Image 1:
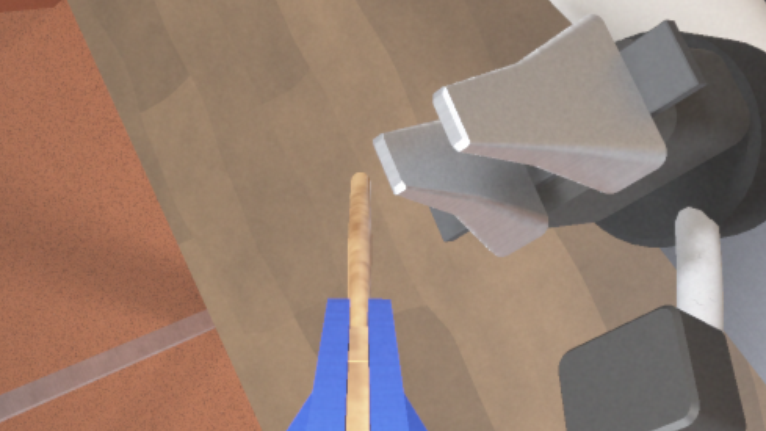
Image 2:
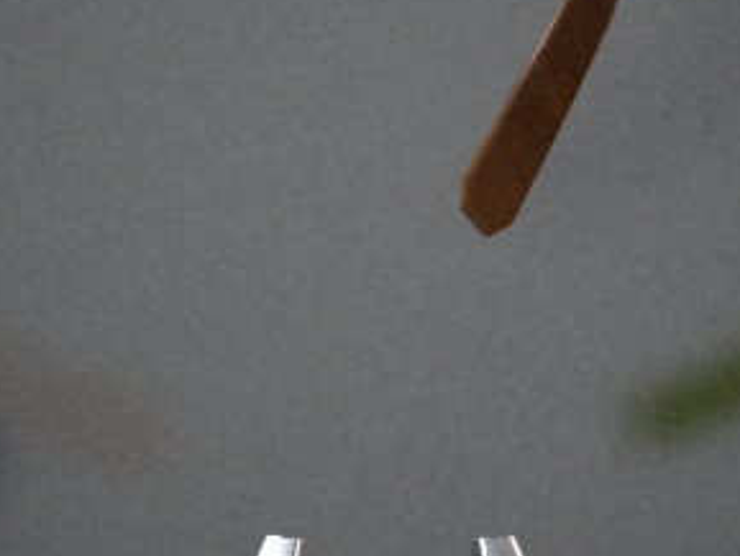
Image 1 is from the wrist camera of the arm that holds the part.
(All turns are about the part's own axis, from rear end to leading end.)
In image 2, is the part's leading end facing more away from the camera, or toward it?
Toward
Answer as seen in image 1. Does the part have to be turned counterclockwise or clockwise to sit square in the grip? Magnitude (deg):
0°
